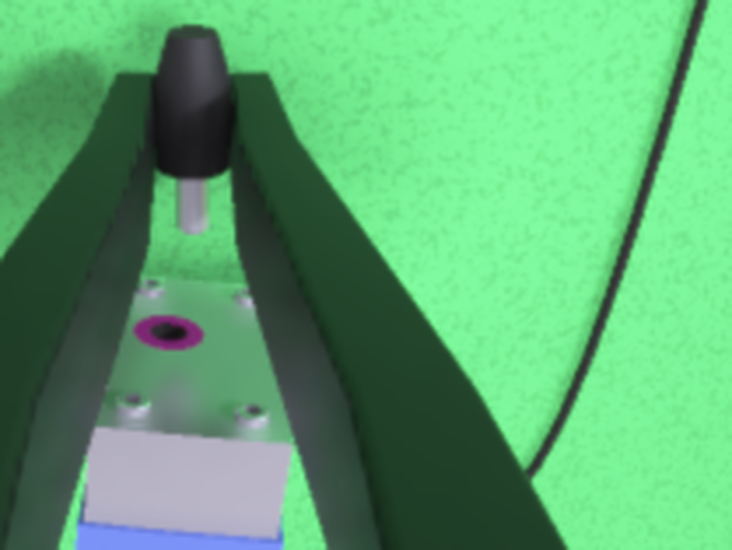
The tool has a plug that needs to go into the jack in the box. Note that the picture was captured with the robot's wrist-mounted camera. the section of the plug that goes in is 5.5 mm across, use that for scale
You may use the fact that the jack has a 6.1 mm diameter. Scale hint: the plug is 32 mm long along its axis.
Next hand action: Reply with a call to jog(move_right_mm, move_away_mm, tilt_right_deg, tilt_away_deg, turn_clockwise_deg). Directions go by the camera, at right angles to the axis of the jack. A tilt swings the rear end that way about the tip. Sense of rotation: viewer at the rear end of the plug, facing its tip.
jog(-2.2, -8.7, 5, 3, 0)
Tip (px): [192, 229]
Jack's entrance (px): [168, 332]
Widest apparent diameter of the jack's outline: 39 px
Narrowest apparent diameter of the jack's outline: 19 px
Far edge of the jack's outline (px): [170, 322]
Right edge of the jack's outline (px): [188, 334]
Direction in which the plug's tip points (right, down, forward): [0.00, 0.93, 0.38]
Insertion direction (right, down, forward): [-0.09, 0.94, 0.33]
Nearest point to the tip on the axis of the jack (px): [176, 251]
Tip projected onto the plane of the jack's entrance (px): [184, 307]
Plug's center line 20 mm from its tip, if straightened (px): [204, 109]
